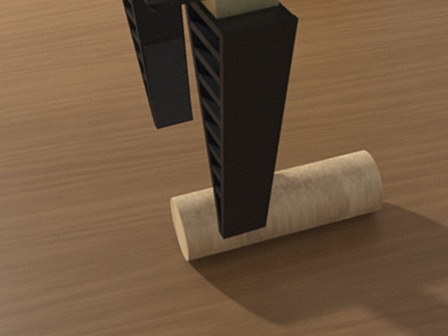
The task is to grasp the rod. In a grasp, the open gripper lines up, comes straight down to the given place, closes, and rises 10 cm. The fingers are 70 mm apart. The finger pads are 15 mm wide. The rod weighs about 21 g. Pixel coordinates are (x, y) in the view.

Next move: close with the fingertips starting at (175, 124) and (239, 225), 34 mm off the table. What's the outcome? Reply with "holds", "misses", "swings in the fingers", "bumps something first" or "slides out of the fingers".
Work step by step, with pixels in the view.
Way in: clear.
Between the pads: nothing. They close 10 mm short of it.
Answer: misses
